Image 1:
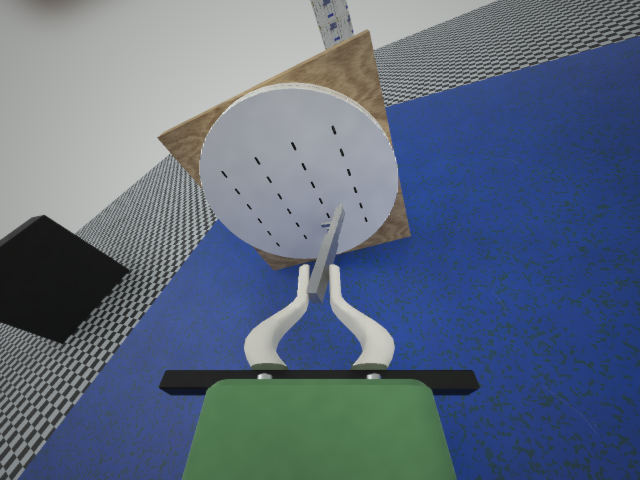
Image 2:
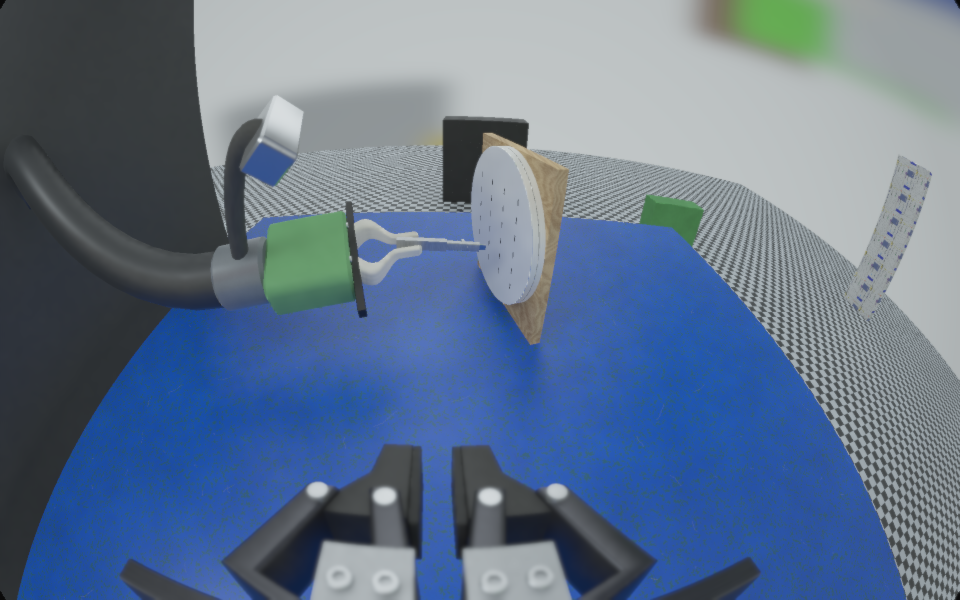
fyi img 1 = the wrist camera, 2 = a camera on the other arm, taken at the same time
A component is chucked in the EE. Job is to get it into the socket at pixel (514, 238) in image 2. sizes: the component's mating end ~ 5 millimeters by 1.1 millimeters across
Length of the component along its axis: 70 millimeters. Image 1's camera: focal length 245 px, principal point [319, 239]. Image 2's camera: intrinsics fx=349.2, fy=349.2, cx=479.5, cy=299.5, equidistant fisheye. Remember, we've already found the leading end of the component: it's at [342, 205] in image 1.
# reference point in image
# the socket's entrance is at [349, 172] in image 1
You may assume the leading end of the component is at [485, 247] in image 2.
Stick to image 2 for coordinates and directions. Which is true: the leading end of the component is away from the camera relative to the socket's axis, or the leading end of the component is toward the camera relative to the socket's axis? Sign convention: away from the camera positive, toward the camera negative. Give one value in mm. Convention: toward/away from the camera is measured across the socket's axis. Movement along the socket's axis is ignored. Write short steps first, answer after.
Image 2: tip at [485, 247], socket at [514, 238]
Image 1: tip at [342, 205], socket at [349, 172]
Let g be the gap along the axis, d the offset away from image 2's camera, and s the offset downward in image 2
s ≈ 4.3 mm
In image 2 it looks 23.5 mm out along the axis: 0.92 g + 0.4 d = 23.5
In image 1 it looks -7.1 mm across the axis (right is positive): -0.77 d + 0.63 s = -7.1
Solving: g = 20.0 mm, d = 12.7 mm
Answer: 12.7
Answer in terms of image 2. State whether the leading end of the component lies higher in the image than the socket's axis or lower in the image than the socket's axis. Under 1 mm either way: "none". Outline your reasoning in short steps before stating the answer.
Tip at [485, 247], socket at [514, 238]
Gap along the axis ≈ 20.1 mm
Pushed straight in, it lands at [508, 244]
Its miss has a component of 5.4 px down in the image
Scale that way ≈ 1.25 px/mm
Offset = 5.4 / 1.25 = 4.3 mm
Answer: Lower
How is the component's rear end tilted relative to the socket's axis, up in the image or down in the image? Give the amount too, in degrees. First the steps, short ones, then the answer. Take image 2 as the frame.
Tip at [485, 247]
50 mm back along its center line: [422, 244]
If it were straight, that would be at [423, 255]
The difference has a component of 11.7 px up in the image
At about 1.3 px/mm, that's 11.7 / 1.3 = 9.0 mm
Its rear end leans asin(9.0 / 50) = 10° that way, so its tip points down in the image
Answer: Up, 10°
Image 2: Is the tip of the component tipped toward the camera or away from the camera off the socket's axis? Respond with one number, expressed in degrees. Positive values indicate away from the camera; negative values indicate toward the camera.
-9
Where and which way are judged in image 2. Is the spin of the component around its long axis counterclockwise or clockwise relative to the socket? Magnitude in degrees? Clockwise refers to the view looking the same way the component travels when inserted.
Can't tell exactly from this view: probably between 28° clockwise and 6° counterclockwise. A closer look or another angle would help.
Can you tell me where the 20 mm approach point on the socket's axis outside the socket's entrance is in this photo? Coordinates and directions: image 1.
[351, 189]
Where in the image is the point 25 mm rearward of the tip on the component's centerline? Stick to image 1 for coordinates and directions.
[334, 231]
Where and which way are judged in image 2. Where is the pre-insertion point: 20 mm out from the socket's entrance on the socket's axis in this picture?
[490, 241]
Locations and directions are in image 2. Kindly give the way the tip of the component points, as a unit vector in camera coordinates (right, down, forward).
[0.98, 0.03, 0.17]
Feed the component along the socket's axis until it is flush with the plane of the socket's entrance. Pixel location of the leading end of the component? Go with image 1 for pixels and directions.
[340, 188]
